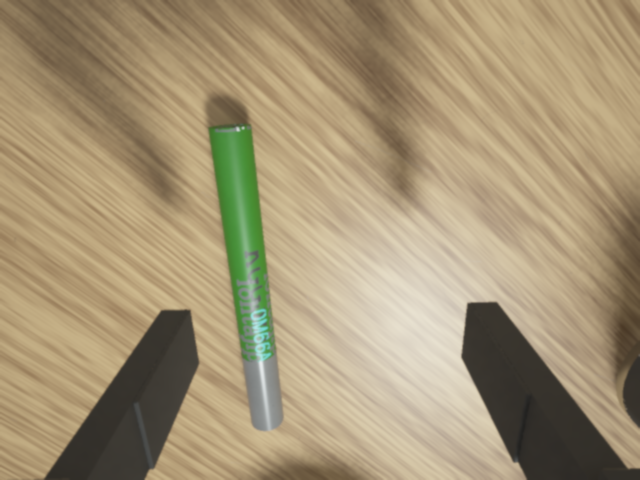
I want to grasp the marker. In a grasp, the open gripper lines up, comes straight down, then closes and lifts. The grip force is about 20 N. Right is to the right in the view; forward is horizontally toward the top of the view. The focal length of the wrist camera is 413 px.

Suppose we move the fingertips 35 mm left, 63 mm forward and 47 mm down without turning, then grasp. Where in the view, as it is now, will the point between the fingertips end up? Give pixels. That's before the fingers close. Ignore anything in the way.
[235, 116]

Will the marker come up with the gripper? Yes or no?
Yes

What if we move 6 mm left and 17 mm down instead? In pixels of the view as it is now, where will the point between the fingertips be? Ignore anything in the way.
[312, 306]

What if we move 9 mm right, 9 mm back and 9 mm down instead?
[353, 342]

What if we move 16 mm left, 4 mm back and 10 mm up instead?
[277, 362]
